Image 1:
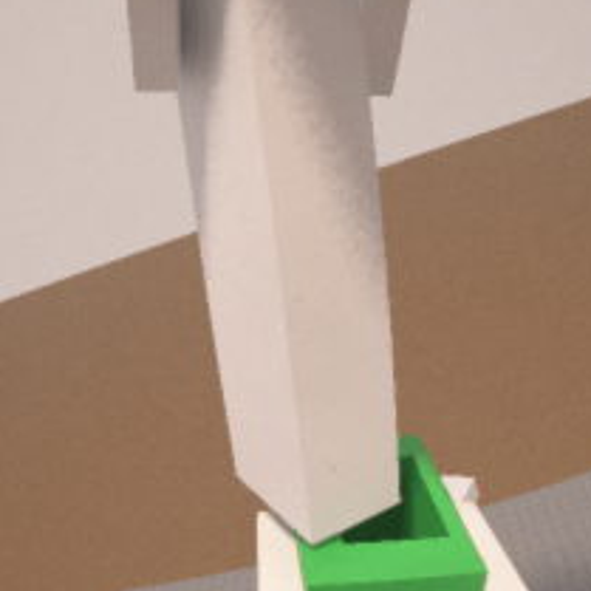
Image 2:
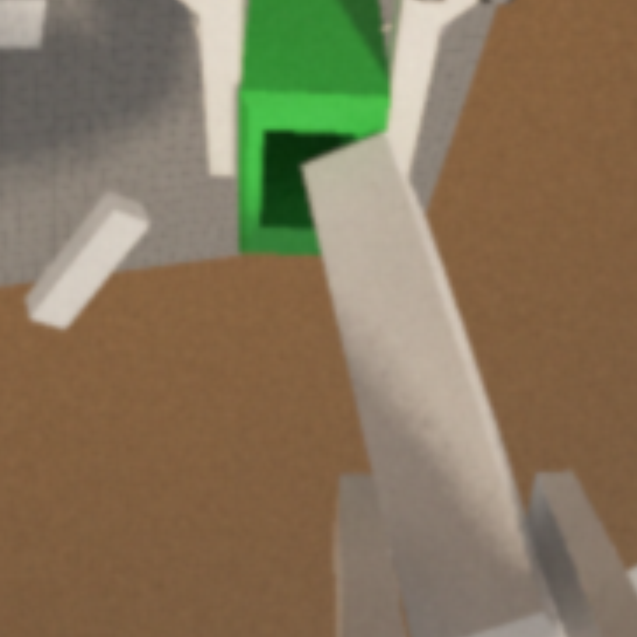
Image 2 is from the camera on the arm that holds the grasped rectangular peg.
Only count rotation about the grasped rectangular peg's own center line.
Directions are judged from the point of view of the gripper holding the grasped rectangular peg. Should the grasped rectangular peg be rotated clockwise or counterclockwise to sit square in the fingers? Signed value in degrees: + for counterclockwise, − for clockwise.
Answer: -25
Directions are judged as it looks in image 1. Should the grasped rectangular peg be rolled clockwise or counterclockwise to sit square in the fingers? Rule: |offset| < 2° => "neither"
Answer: Clockwise
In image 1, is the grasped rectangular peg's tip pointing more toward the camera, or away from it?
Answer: Away
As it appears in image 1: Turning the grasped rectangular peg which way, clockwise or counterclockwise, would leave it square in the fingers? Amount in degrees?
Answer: Clockwise, 25°
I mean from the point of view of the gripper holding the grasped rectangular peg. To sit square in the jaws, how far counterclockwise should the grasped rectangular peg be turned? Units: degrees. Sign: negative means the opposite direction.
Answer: -25
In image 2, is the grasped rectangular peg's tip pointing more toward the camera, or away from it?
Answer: Away
